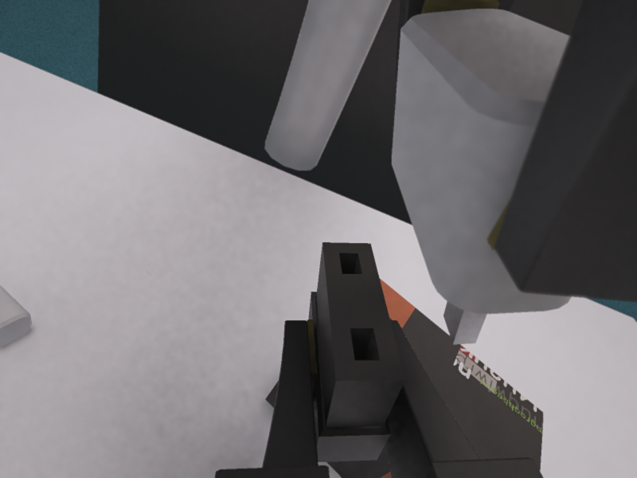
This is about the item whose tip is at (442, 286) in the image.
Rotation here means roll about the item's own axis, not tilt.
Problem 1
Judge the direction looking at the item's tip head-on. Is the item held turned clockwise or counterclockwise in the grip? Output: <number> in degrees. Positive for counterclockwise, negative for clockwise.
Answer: 0.0

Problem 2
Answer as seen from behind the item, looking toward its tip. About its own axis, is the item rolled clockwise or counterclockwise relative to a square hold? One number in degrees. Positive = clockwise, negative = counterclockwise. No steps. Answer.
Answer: 0.0
